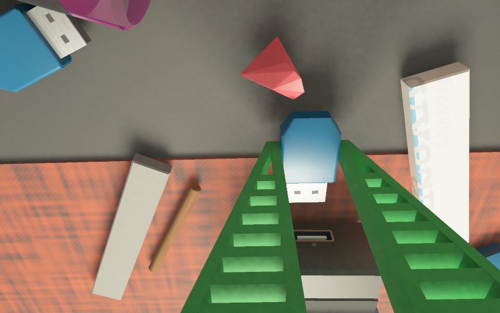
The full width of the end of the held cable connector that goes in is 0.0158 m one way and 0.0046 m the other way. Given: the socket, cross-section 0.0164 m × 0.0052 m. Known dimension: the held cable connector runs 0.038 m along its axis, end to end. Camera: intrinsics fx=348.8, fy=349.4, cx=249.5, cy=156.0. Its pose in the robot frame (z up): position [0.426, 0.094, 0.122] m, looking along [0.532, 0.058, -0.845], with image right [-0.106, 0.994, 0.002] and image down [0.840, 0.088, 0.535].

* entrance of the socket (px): (312, 235)
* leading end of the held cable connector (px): (304, 199)
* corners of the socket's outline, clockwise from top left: (292, 231), (329, 231), (332, 240), (293, 239)
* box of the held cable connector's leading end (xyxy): [284, 195, 325, 203]
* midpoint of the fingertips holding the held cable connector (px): (307, 145)
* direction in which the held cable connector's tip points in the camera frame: [0.02, 0.84, 0.54]
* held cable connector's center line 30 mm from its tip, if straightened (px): (312, 134)
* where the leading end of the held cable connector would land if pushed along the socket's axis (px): (300, 232)
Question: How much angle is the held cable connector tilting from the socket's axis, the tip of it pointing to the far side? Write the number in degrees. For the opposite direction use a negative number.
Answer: 0
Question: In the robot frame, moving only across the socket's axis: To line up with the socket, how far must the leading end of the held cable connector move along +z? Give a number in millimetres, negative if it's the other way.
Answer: 2.0
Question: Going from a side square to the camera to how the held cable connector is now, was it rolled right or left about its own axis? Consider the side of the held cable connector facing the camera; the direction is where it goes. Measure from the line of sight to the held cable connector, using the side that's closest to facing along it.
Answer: right
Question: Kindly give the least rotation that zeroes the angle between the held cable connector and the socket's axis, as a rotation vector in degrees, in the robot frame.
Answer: [0, 0, -2]
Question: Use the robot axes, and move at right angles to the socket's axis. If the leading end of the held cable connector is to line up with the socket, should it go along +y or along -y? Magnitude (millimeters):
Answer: +y, 4.7 mm
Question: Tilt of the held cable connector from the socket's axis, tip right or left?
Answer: right
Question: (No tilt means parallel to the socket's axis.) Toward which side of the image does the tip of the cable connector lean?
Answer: Right
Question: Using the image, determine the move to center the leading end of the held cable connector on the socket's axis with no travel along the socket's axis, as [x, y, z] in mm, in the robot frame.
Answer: [-0.5, 4.7, 2.0]
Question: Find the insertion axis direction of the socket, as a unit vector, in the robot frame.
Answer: [1.00, 0.10, 0.00]
